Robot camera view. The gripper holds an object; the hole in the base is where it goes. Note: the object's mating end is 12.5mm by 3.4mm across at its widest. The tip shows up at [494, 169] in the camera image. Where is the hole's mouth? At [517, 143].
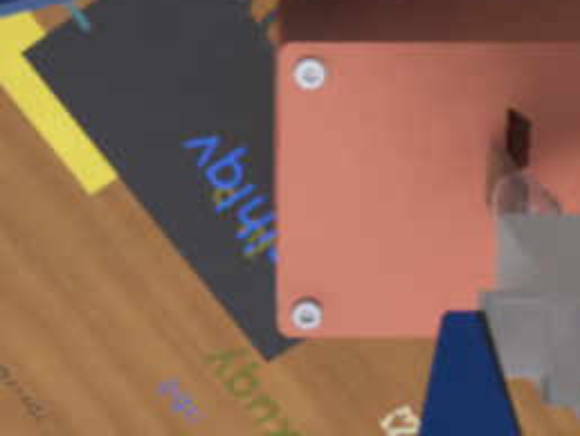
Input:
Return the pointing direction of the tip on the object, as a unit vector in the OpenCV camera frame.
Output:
[0.00, -0.22, 0.97]

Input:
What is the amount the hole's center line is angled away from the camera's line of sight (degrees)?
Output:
26

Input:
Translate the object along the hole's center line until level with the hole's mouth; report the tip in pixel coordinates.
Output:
[494, 169]

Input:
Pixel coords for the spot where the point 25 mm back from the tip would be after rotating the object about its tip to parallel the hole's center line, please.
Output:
[529, 229]

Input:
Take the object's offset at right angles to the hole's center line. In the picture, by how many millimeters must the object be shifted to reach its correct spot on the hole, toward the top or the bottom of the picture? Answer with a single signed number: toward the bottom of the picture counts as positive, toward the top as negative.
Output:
-5.1 mm

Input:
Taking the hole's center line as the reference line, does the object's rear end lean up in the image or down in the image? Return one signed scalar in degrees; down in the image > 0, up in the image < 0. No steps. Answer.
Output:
0
